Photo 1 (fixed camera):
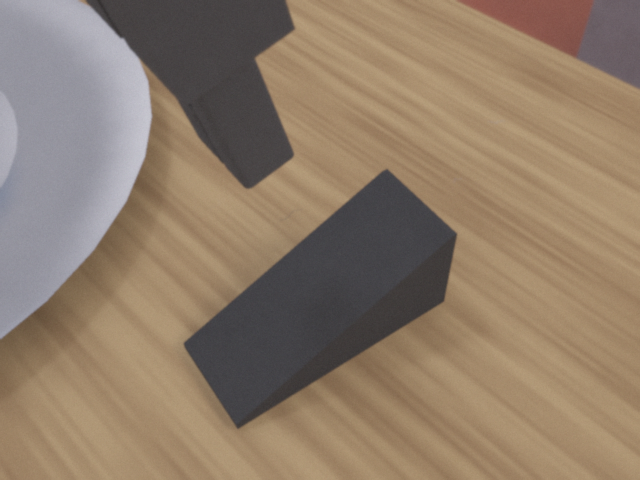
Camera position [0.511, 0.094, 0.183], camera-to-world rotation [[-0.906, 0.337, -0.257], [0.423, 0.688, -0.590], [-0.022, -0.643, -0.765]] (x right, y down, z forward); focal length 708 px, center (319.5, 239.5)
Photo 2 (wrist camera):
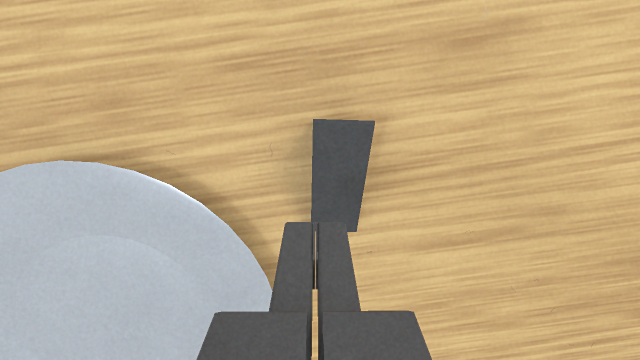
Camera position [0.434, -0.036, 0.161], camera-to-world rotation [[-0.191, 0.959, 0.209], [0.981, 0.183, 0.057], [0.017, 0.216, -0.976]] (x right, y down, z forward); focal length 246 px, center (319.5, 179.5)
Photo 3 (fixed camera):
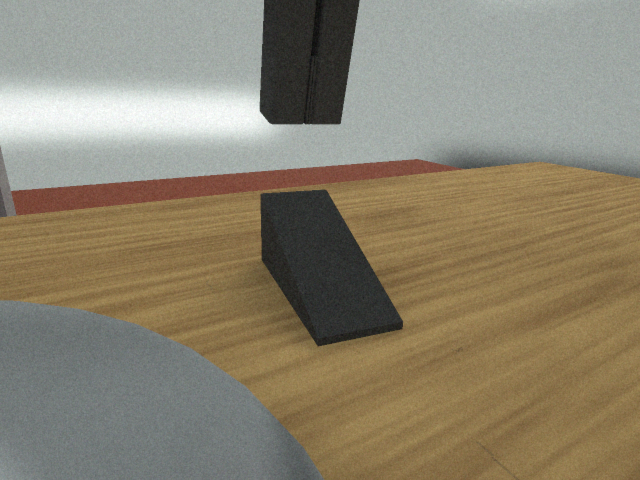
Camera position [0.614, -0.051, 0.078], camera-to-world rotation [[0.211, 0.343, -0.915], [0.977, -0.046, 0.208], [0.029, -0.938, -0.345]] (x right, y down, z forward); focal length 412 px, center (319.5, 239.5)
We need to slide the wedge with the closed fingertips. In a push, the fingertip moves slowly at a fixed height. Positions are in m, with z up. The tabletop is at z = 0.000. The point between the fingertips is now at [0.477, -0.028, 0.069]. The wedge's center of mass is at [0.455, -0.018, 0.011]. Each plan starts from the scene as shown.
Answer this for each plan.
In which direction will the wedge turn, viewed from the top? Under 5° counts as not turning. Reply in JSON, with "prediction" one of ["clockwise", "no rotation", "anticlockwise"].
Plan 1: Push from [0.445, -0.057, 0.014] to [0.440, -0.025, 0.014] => {"prediction": "clockwise"}
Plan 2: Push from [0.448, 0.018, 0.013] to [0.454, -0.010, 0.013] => {"prediction": "no rotation"}
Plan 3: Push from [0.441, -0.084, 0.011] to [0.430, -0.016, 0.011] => {"prediction": "clockwise"}
